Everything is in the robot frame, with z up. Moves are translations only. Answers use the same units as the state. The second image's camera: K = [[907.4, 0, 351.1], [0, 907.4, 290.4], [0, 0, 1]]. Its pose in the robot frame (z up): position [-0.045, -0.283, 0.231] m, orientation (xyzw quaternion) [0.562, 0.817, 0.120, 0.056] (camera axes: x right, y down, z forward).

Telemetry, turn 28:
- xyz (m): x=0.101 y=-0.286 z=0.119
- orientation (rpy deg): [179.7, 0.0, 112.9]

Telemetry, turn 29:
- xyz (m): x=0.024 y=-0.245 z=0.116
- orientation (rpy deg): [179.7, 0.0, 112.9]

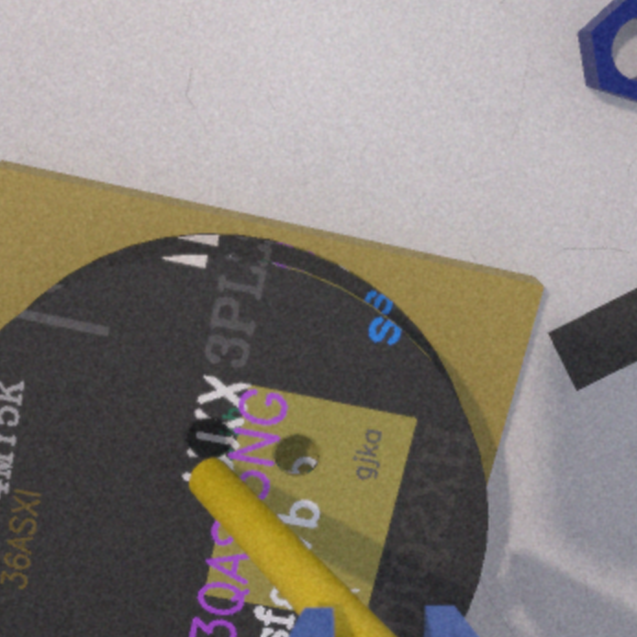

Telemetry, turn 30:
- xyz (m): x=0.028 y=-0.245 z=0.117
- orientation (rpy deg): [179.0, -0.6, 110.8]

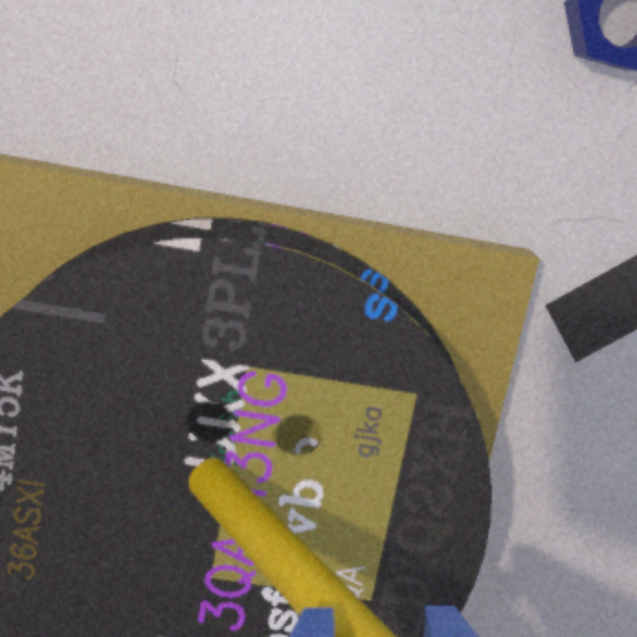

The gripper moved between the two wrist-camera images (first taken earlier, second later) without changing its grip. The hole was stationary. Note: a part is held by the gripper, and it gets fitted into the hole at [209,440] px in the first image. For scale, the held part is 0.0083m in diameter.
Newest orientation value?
[179.0, -0.6, 110.8]
